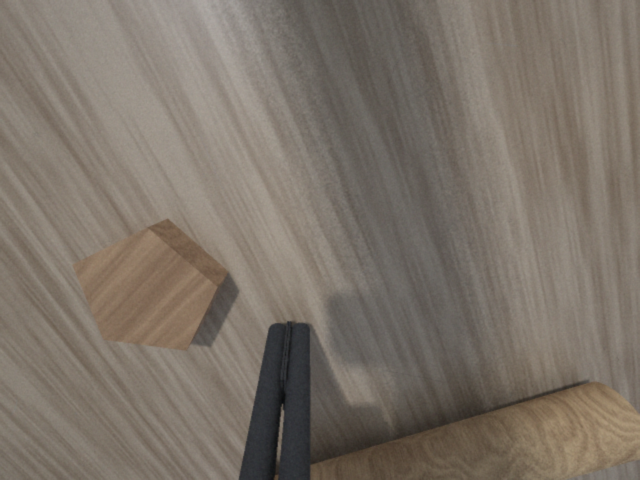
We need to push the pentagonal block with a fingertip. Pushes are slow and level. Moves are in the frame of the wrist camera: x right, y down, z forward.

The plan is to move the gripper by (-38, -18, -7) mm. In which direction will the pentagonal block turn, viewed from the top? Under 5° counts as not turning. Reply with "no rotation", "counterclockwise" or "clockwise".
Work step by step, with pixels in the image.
The push goes from (289, 334) to (194, 297).
In the image, it goes mostly left.
The center of mass is at (156, 287). Projected to the push's height, it's at (160, 284).
The push's line passes through the center of mass.
Pushing left, through the center of mass, slides it with almost no turn.
Answer: no rotation
